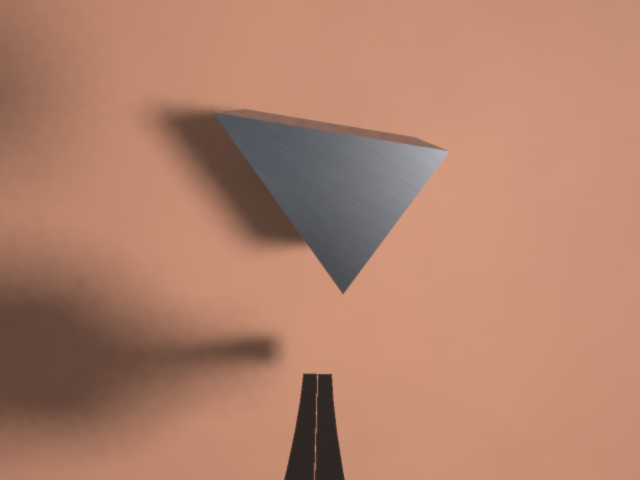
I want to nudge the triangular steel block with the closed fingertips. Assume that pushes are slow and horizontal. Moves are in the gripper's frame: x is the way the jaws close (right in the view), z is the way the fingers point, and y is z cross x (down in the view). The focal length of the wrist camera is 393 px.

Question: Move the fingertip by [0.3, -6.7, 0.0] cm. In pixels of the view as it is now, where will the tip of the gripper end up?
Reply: [333, 190]

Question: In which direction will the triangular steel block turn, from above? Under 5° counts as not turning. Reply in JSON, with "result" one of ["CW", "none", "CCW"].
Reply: {"result": "CCW"}

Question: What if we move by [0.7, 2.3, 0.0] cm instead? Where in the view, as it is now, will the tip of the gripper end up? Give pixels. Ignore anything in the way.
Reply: [336, 440]
